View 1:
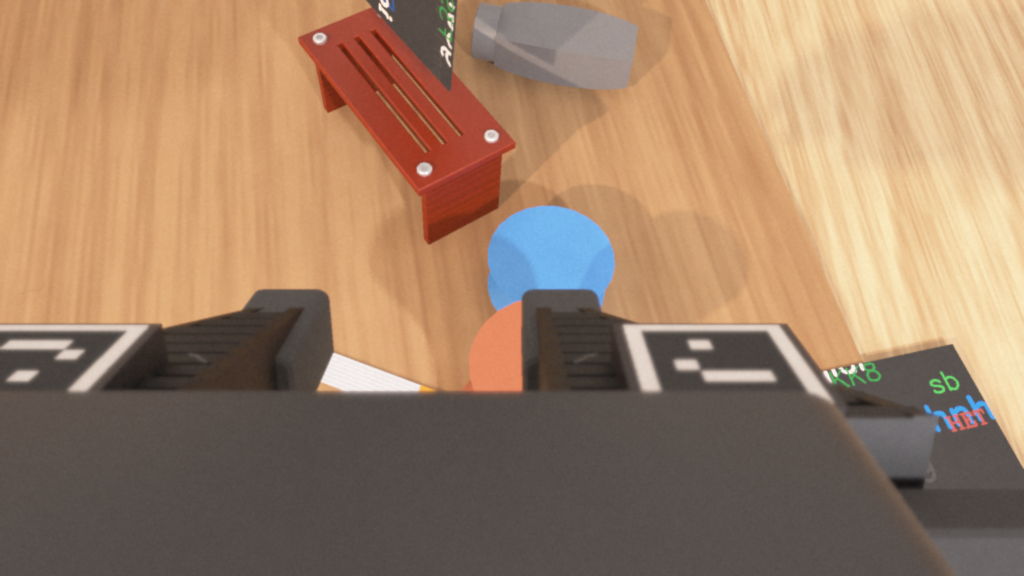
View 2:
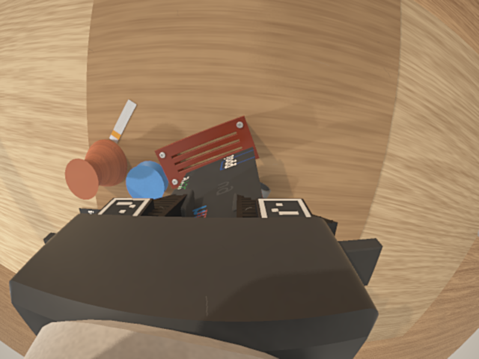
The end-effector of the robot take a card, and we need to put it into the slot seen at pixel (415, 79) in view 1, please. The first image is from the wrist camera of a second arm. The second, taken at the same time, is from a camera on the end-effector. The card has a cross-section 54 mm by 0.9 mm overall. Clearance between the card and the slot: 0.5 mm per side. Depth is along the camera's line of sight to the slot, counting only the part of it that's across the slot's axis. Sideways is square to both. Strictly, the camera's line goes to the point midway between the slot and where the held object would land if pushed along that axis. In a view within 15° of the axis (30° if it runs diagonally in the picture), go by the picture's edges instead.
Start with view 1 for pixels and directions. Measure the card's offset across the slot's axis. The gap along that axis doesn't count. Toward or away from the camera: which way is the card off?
Away from the camera
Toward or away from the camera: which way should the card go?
Toward the camera
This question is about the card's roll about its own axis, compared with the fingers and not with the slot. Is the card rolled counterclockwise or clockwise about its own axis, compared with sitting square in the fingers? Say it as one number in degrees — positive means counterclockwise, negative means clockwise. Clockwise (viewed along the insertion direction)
+22
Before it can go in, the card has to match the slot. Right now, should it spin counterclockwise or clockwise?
clockwise
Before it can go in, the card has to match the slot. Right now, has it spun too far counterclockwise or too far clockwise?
counterclockwise
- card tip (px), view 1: (401,37)
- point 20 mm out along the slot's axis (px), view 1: (412,31)
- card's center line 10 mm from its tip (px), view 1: (401,12)
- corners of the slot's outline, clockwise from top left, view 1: (370,31), (375,29), (463,131), (458,134)
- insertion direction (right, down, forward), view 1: [-0.06, 0.51, 0.86]
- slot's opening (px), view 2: (209,159)
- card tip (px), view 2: (218,160)
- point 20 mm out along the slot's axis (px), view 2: (205,167)
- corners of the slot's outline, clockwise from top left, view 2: (178,170), (241,146), (241,149), (179,172)
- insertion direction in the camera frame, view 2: [0.00, -0.39, 0.92]
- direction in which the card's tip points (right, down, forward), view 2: [0.01, -0.44, 0.90]
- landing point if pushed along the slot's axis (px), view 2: (219,156)
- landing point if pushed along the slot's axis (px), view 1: (403,62)
